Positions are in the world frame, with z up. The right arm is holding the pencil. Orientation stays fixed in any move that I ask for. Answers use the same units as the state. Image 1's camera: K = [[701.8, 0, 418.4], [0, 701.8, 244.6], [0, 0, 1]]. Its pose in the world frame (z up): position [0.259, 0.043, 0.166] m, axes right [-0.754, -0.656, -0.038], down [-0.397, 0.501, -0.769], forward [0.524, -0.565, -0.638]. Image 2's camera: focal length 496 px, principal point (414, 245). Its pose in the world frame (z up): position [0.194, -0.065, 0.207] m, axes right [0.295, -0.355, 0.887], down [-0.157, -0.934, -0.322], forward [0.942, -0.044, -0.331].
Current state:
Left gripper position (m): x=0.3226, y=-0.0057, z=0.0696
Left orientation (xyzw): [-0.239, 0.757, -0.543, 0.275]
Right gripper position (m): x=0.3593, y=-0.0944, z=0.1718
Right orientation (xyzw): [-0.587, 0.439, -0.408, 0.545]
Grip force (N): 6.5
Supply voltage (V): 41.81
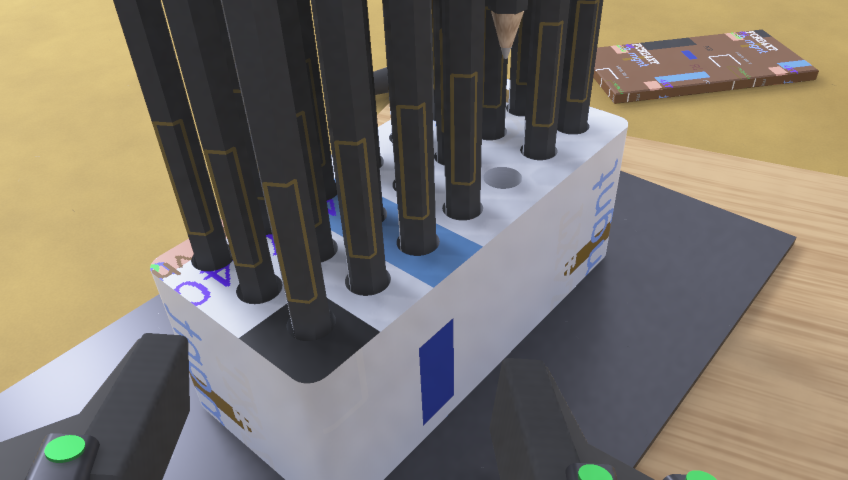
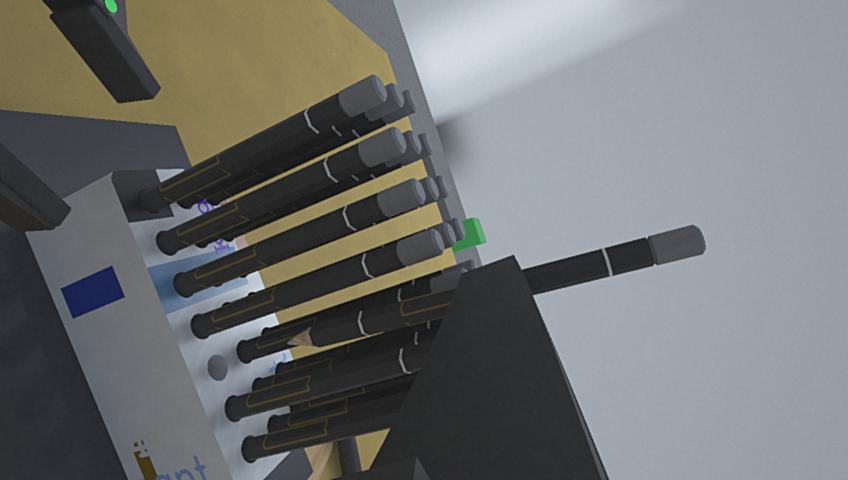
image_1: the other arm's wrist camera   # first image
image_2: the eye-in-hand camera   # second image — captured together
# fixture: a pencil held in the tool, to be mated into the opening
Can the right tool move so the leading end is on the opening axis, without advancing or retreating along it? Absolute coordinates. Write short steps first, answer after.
Now at x=0.3593, y=-0.0944, z=0.1718
Move by x=-0.0002, y=-0.0008, z=0.0000
x: 0.3593 - 0.0002 = 0.3591
y: -0.0944 - 0.0008 = -0.0952
z: 0.1718 + 0.0000 = 0.1718
=> x=0.3591, y=-0.0952, z=0.1718
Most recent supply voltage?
41.81 V
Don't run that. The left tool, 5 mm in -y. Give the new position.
x=0.3226, y=-0.0107, z=0.0696
